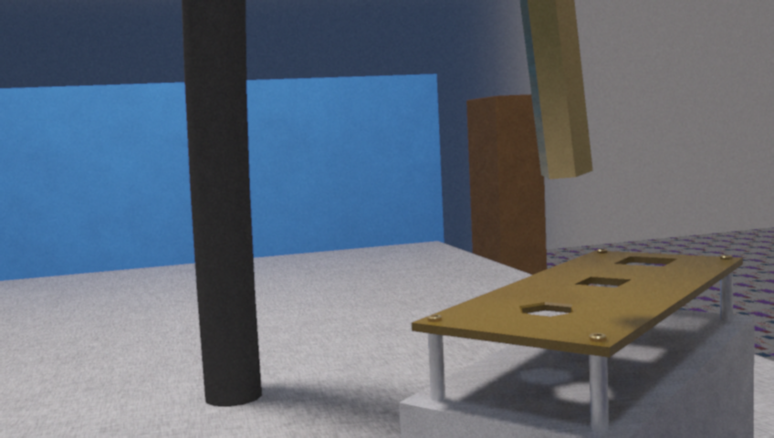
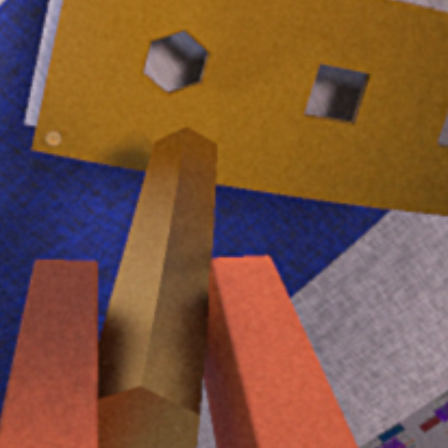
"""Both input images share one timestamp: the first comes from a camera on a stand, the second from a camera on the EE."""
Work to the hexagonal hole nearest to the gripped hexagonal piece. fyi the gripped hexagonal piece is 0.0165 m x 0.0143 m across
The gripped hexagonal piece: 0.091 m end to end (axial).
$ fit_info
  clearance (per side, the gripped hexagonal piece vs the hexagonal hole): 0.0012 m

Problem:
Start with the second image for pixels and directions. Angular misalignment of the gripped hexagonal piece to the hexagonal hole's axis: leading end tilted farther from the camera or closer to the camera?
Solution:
farther

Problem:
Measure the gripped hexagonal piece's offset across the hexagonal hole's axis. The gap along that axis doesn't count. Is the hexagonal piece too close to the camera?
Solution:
No.

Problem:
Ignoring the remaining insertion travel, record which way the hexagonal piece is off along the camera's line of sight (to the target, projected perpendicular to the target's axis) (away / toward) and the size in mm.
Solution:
Away, 7 mm

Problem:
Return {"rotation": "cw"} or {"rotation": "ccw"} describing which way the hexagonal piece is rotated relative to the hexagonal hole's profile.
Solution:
{"rotation": "ccw"}

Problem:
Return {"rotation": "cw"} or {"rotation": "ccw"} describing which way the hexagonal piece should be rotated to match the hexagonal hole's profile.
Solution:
{"rotation": "cw"}

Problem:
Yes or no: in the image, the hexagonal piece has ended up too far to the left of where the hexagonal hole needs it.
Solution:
Yes

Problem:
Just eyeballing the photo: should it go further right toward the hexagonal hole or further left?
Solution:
It should go further right.

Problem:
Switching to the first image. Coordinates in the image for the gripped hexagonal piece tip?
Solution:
(566, 172)

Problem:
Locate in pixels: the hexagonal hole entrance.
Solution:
(547, 308)

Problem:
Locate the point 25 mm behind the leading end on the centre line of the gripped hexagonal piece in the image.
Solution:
(557, 95)

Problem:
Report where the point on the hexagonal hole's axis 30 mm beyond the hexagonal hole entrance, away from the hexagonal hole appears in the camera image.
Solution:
(544, 219)

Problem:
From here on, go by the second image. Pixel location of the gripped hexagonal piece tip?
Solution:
(185, 159)

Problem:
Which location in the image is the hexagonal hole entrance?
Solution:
(176, 64)

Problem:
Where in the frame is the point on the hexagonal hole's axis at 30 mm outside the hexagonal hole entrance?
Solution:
(189, 102)

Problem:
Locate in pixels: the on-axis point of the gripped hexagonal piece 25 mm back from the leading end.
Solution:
(178, 207)

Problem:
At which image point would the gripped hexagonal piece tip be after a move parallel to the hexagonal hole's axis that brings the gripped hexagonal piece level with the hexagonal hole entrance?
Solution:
(167, 91)

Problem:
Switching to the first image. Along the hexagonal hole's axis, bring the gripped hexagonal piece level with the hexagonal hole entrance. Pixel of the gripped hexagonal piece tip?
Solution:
(570, 311)

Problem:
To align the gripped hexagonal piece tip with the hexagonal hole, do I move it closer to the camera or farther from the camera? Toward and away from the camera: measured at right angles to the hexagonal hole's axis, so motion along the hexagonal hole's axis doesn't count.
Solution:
farther
